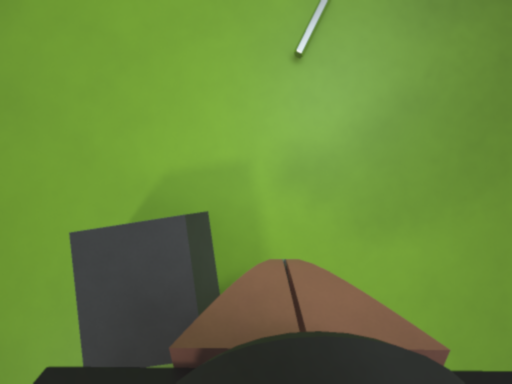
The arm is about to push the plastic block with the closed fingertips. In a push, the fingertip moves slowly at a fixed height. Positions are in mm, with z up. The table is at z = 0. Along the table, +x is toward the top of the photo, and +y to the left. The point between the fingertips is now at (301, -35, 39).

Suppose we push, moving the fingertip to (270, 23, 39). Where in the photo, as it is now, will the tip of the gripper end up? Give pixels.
(162, 327)

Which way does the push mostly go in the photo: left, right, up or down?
left

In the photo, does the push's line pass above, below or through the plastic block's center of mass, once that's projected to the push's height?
Below it

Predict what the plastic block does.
It slides, and turns clockwise by about 35° (seen from above).
